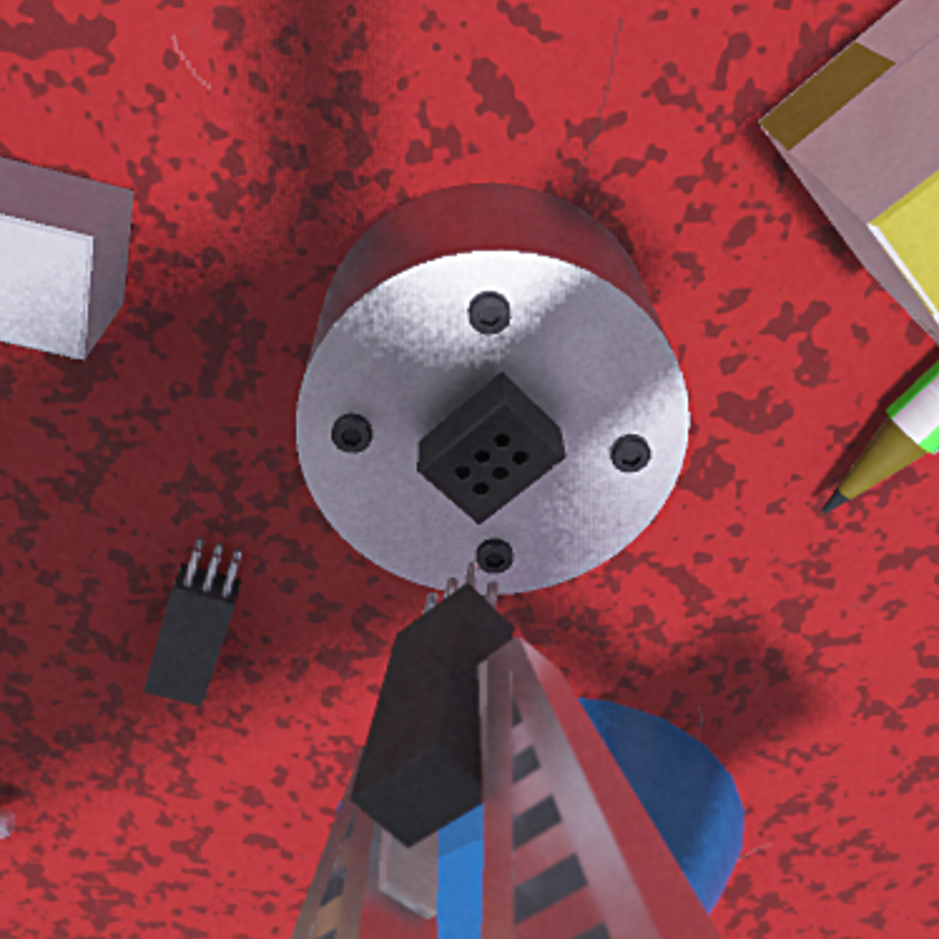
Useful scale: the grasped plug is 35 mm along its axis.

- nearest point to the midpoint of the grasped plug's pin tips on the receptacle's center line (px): (495, 531)
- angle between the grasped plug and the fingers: 8°
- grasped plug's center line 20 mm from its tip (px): (442, 694)
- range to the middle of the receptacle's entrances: 13.3 cm
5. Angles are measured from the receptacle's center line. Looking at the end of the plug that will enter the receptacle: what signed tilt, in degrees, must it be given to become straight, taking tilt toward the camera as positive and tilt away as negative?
5°
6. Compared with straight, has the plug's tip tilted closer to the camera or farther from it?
Farther from the camera.
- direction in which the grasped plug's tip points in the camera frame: [0.12, -0.47, 0.87]
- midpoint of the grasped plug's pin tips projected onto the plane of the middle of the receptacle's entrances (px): (461, 522)
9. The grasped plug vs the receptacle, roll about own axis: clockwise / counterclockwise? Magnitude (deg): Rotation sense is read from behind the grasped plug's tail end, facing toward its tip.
0°
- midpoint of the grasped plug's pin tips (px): (462, 591)
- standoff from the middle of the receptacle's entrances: 14.9 mm
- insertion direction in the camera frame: [0.00, -0.55, 0.84]
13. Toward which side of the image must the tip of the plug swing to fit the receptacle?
Left
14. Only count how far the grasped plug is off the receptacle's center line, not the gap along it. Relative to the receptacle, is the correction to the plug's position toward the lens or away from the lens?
Toward the lens
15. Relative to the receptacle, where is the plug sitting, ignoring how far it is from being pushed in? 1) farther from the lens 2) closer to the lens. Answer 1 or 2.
1
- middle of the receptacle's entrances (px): (491, 466)
